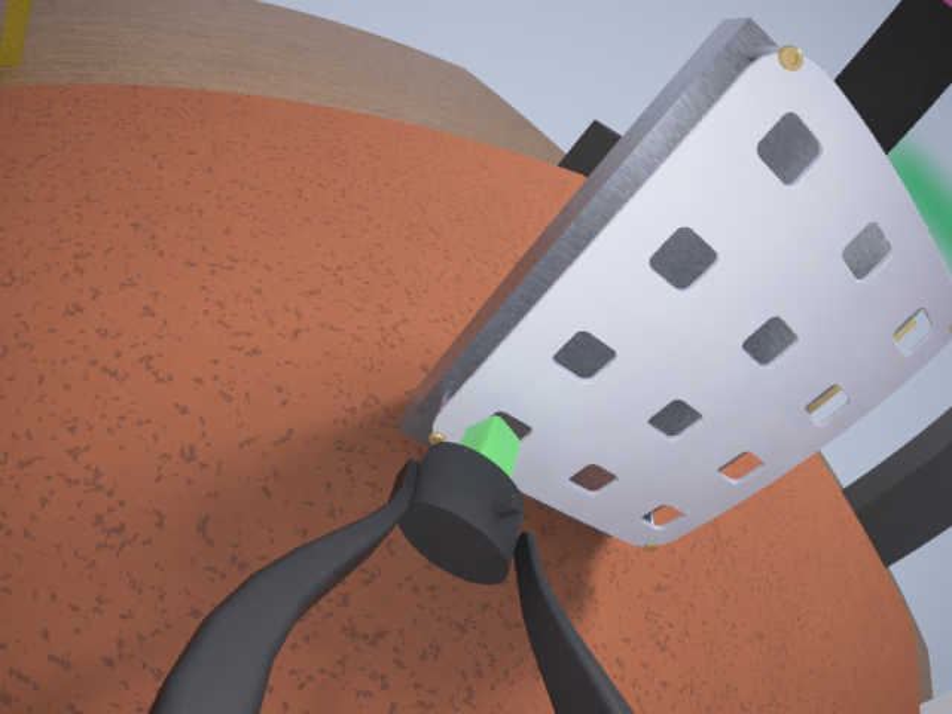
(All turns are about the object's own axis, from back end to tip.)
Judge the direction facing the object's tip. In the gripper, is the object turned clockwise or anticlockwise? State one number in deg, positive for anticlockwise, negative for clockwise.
18
